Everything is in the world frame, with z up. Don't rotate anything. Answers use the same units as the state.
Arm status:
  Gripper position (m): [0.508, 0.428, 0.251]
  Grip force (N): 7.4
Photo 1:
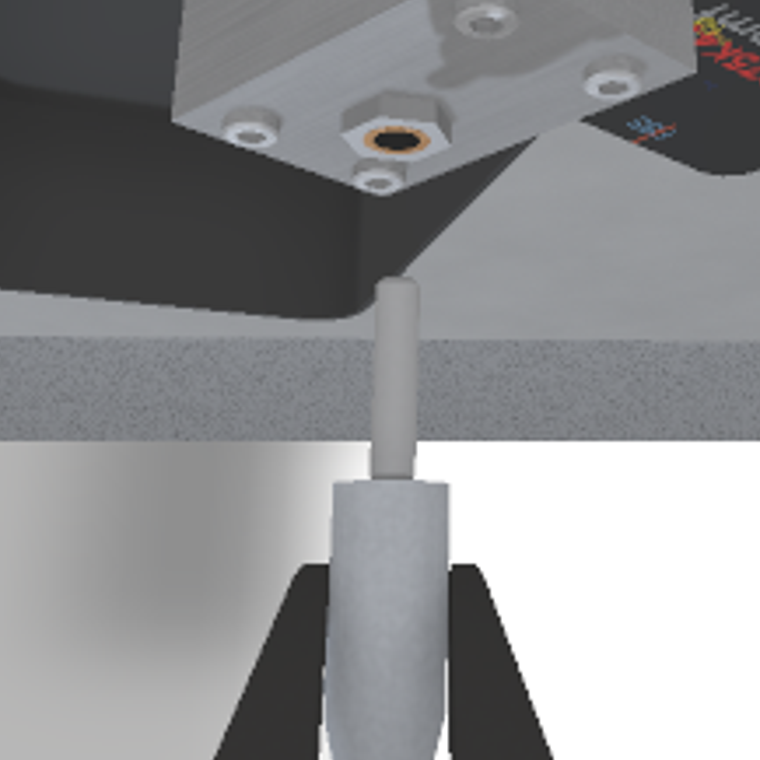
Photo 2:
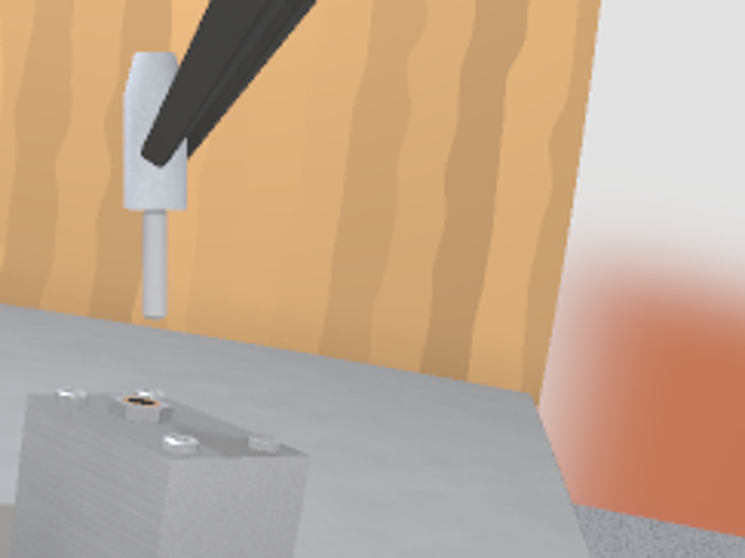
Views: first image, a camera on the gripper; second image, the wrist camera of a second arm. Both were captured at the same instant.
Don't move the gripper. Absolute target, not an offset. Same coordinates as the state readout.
[0.508, 0.428, 0.251]
